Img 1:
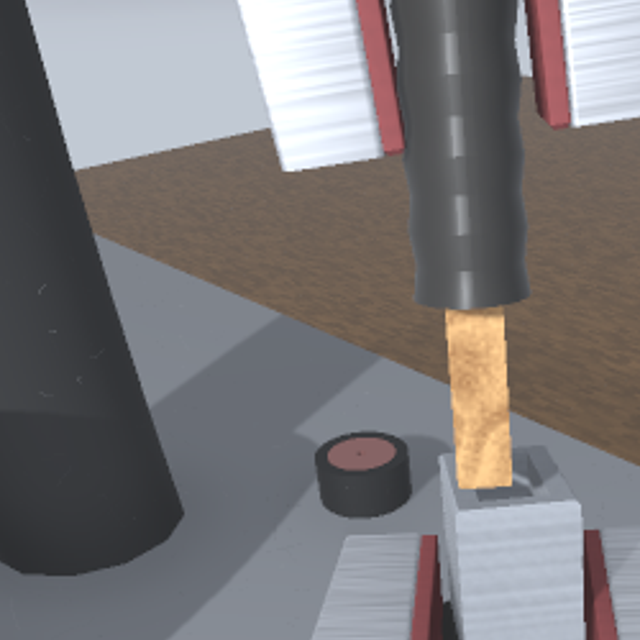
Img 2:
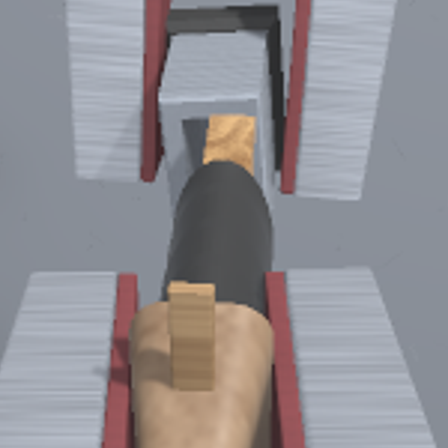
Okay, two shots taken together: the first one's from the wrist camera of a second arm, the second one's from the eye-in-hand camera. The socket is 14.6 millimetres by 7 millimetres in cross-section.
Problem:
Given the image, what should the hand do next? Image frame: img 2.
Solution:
Tilt the held insert's back end 2° closer to the camera, pivoting on its tip. Turn it 5° counterclockwise, as seen from its back end. Shift the held insert 1.9 mm left and 2.7 mm farther from the camera. Then guide it straight in.
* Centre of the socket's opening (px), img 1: [504, 475]
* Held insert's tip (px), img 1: [483, 470]
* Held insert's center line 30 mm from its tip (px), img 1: [463, 147]
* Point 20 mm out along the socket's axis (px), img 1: [493, 275]
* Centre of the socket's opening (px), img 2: [215, 171]
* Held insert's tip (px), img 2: [232, 160]
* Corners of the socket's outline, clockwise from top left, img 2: [181, 119], [239, 116], [248, 222], [193, 223]
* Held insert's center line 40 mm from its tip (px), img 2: [206, 387]
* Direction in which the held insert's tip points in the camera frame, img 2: [0.08, -0.64, 0.77]
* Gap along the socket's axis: 1.4 mm
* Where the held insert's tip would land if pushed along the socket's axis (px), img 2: [233, 154]
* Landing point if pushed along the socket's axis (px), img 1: [484, 484]

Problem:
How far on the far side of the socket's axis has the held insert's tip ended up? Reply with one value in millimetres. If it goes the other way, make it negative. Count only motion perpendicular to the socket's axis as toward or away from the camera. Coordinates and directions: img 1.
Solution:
-2.6

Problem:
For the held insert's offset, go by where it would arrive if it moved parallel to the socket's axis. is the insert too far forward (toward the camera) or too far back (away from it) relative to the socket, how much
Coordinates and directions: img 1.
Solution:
too far forward, 2.6 mm
